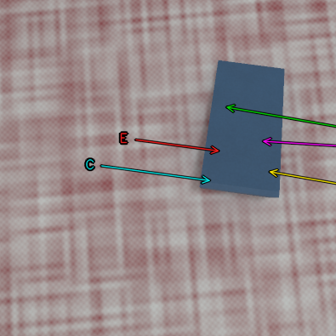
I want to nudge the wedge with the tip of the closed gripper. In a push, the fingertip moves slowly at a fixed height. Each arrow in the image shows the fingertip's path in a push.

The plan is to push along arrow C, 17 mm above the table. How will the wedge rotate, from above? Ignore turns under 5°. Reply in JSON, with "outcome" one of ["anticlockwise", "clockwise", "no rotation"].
{"outcome": "anticlockwise"}
